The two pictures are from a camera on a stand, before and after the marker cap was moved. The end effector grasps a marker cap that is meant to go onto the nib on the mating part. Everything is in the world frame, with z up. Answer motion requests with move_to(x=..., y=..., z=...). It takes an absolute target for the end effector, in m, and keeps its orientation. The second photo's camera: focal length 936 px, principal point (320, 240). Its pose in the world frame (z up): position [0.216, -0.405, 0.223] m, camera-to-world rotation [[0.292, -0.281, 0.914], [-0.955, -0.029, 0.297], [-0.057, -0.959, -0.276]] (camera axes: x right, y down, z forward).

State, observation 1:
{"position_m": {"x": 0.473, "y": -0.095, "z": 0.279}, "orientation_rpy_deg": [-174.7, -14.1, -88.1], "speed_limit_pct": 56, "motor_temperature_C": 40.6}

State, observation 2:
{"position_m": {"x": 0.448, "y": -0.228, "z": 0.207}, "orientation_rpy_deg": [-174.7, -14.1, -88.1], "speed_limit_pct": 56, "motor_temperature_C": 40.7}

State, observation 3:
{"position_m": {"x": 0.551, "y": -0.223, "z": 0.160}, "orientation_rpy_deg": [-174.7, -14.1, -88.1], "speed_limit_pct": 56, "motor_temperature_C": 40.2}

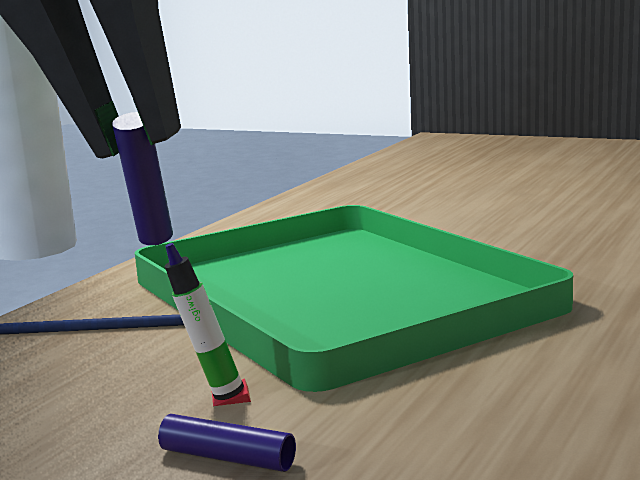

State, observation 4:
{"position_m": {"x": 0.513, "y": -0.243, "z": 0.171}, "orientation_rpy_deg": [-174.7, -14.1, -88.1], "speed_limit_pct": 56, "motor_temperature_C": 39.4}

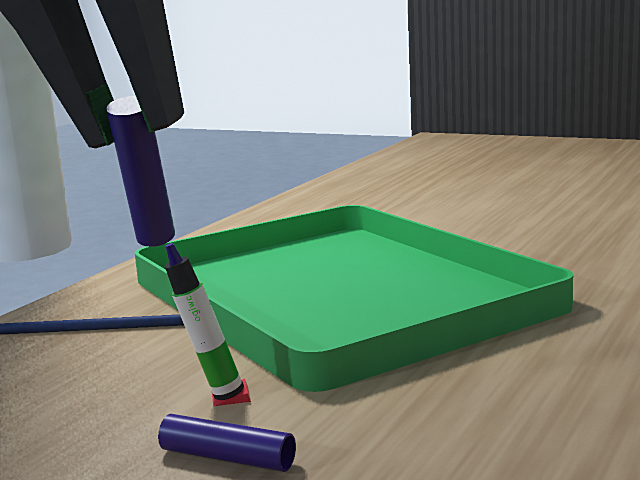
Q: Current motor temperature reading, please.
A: 39.4 C

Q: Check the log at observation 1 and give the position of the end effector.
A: {"x": 0.473, "y": -0.095, "z": 0.279}
